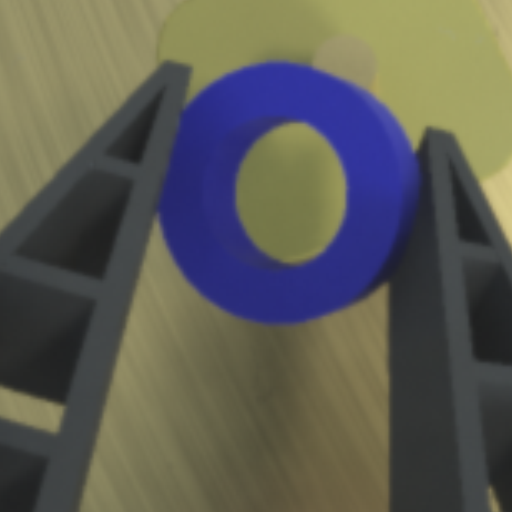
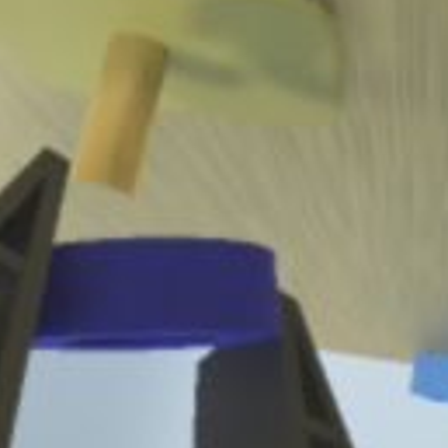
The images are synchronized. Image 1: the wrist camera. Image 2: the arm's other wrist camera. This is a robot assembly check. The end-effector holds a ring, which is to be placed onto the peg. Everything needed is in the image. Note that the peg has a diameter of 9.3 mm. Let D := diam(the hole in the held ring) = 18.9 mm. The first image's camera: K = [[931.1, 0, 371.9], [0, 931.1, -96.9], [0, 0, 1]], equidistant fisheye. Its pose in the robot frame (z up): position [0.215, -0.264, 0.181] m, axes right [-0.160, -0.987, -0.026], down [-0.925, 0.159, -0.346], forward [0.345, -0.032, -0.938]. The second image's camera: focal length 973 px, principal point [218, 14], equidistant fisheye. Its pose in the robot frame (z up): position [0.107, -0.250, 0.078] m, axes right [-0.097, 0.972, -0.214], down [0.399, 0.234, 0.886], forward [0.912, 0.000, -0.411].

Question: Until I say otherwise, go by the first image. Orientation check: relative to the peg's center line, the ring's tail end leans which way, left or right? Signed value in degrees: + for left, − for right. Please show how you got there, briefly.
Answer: Leading end at [301, 193]
10 mm back along its center line: [271, 193]
If it were straight, that would be at [293, 190]
The difference has a component of 22.0 px left
At about 8.33 px/mm, that's 22.0 / 8.33 = 2.6 mm
Its tail end leans asin(2.6 / 10) = 15° that way, so its leading end points right
=> 15

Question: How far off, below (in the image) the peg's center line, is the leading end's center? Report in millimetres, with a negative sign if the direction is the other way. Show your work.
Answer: Leading end at [301, 193], peg at [344, 66]
Gap along the axis ≈ 10.8 mm
Pushed straight on, it lands at [309, 197]
Its miss has a component of 131.2 px down in the image
Scale that way ≈ 6.93 px/mm
Offset = 131.2 / 6.93 = 18.9 mm
=> 18.9
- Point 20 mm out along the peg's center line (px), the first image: [336, 37]
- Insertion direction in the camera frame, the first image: [0.03, 0.35, 0.94]
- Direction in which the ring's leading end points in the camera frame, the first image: [0.29, 0.30, 0.91]
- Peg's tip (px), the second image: [100, 192]
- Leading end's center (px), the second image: [140, 260]
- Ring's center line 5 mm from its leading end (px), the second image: [141, 302]
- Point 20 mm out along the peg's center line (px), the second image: [64, 331]
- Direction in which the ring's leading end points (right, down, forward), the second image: [-0.05, -0.92, 0.39]
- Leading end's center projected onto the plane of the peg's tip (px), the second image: [161, 174]

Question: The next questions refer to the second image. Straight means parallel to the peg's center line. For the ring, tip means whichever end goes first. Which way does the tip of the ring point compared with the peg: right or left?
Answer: Left

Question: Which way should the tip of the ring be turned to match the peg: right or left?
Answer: Right
